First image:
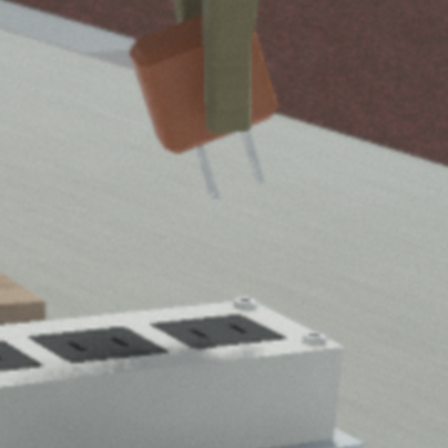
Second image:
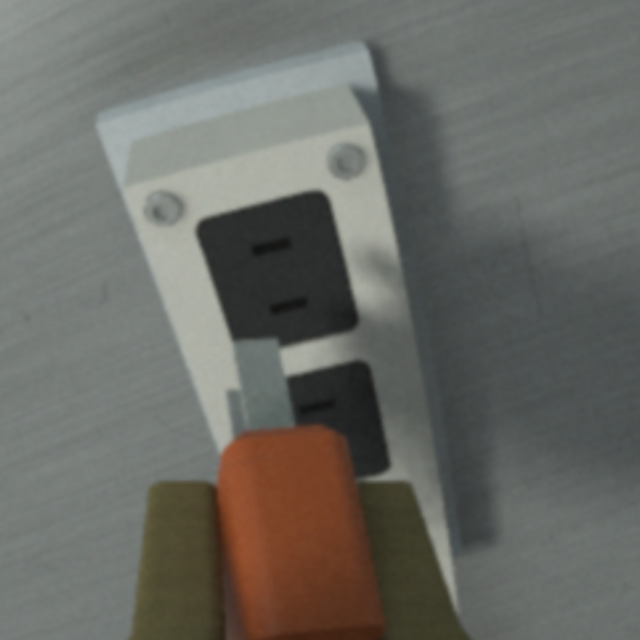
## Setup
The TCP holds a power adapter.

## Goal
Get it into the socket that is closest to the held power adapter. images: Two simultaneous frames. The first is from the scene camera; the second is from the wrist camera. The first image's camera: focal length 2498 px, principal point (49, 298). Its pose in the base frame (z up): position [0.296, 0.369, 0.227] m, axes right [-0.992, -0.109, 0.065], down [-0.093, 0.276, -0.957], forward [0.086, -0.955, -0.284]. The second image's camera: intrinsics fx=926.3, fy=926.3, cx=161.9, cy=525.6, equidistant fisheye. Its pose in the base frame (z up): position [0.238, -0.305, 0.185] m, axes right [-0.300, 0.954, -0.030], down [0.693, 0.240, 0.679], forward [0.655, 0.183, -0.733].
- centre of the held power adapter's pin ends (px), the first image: (237, 189)
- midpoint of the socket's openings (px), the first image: (218, 331)
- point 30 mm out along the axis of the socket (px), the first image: (227, 221)
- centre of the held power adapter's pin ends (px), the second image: (250, 366)
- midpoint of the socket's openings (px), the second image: (280, 276)
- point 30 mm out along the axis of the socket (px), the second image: (294, 365)
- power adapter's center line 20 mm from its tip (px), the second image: (271, 487)
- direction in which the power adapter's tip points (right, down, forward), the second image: [-0.11, -0.91, 0.40]
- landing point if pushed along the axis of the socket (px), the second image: (240, 255)
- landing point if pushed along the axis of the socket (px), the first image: (225, 322)
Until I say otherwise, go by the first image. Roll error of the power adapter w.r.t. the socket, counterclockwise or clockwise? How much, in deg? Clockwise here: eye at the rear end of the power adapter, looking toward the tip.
18° clockwise
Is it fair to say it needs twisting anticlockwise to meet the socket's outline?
Yes
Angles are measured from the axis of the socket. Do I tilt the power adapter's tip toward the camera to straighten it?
Yes.
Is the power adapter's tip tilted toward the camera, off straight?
No.
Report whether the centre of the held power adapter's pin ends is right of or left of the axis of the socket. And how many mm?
1.8 mm right
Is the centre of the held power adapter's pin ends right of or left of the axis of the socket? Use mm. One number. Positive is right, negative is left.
1.8
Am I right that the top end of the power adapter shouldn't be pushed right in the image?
No
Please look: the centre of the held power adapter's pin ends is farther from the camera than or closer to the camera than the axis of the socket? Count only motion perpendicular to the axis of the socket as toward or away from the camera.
farther
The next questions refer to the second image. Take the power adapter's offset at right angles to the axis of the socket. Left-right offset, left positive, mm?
6.7 mm
